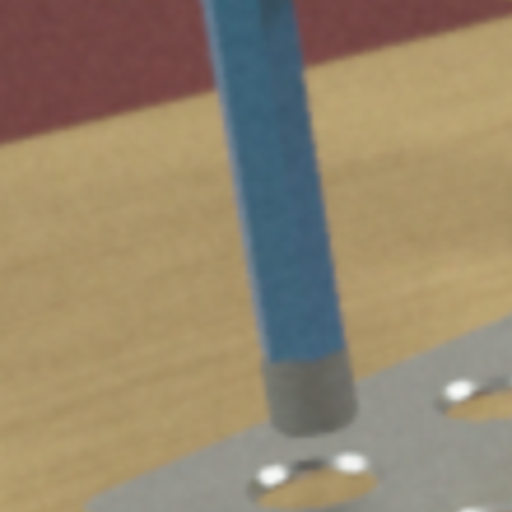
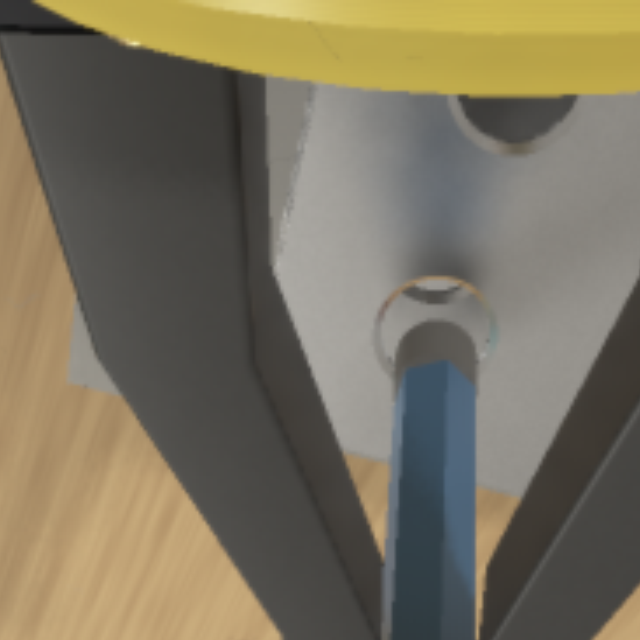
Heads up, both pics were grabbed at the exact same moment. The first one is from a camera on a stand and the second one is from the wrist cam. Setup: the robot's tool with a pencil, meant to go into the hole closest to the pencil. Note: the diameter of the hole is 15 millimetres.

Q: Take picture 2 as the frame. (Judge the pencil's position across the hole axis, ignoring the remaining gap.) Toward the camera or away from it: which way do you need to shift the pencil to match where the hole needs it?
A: Away
